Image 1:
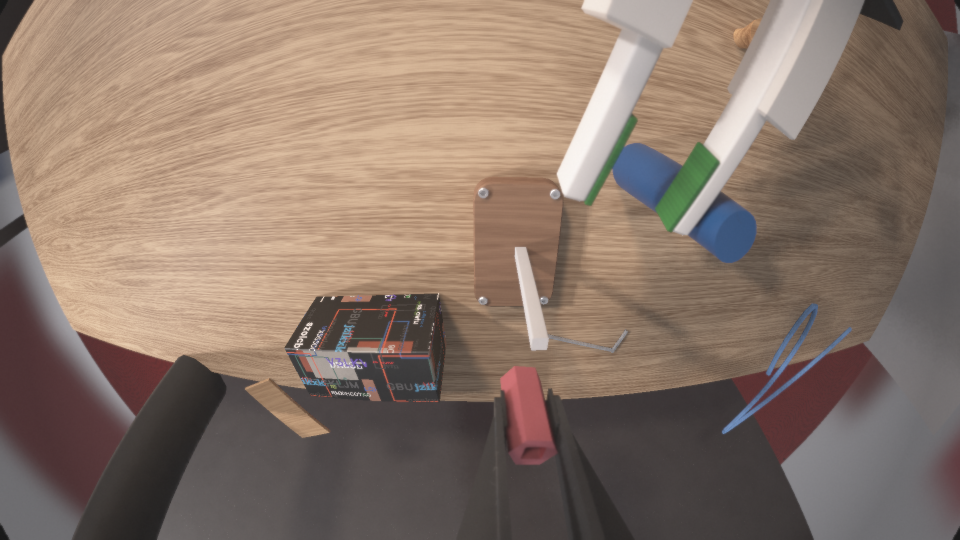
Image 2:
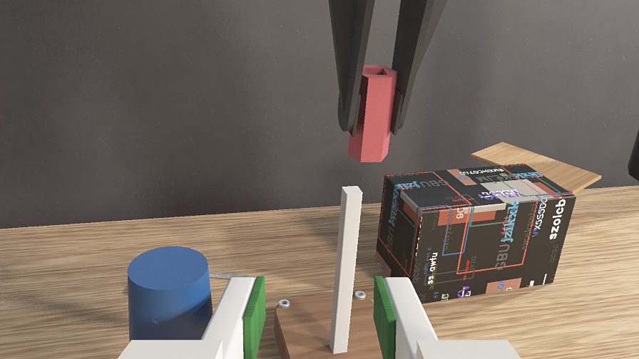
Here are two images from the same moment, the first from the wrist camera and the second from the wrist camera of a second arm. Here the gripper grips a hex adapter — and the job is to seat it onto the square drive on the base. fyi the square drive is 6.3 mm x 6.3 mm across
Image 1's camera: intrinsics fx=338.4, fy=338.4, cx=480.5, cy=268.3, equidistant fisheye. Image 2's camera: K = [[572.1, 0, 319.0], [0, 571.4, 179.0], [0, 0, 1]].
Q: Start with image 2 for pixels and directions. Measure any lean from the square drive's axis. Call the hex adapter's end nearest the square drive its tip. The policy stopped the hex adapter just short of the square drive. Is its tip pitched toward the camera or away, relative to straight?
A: Its tip is pitched away from the camera.

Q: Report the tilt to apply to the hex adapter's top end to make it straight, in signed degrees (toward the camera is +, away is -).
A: -5°

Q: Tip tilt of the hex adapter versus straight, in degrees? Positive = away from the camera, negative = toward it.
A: +5°

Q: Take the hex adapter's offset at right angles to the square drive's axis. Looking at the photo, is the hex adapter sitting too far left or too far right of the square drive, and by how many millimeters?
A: Too far right, 4.6 mm

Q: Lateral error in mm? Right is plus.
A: 4.6 mm

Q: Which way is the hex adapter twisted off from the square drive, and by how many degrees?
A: Clockwise, 9°

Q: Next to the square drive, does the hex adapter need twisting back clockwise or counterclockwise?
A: counterclockwise

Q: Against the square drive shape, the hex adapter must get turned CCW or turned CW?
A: CCW

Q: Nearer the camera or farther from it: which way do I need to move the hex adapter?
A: Nearer the camera.
